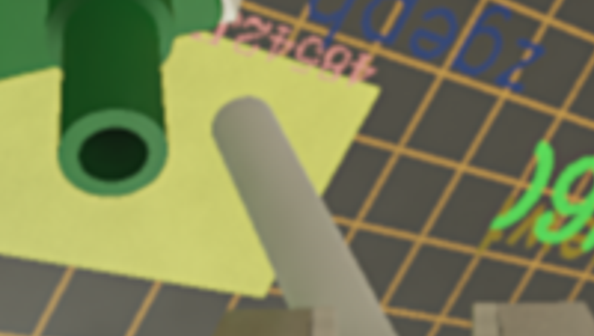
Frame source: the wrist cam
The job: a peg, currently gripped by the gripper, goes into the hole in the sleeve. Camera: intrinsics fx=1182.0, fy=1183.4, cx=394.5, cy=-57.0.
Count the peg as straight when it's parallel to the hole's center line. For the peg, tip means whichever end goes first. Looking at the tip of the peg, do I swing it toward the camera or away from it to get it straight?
Toward
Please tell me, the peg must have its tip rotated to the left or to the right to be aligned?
To the right.
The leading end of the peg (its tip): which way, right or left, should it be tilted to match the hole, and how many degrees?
Right, 10°
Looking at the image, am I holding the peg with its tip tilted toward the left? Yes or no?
Yes
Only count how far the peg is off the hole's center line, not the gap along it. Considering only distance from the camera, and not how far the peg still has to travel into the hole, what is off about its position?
It is too close to the camera
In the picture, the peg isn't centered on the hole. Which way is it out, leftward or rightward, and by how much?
Rightward, 13.9 mm
